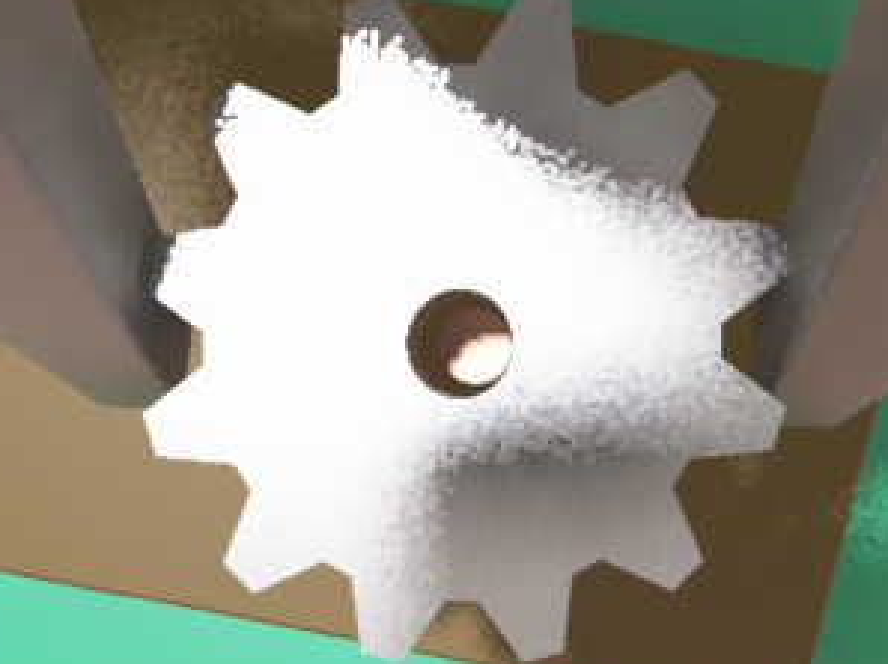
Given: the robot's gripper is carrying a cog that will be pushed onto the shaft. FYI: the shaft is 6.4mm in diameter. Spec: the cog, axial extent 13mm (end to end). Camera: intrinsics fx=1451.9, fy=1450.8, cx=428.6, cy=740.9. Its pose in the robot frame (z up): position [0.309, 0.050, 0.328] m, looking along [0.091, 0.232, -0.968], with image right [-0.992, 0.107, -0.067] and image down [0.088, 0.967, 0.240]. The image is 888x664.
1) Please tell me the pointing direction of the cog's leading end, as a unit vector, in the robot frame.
[0.00, 0.00, -1.00]

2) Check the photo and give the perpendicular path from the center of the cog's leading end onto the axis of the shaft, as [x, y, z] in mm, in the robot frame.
[-0.5, -0.3, 0.0]

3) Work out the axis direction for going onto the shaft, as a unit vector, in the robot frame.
[0.00, 0.00, -1.00]
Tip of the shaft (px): [475, 345]
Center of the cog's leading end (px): [466, 347]
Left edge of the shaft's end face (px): [439, 345]
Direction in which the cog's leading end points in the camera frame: [0.07, -0.24, 0.97]
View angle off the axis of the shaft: 3°
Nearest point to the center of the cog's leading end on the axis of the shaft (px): [472, 343]
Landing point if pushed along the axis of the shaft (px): [469, 349]
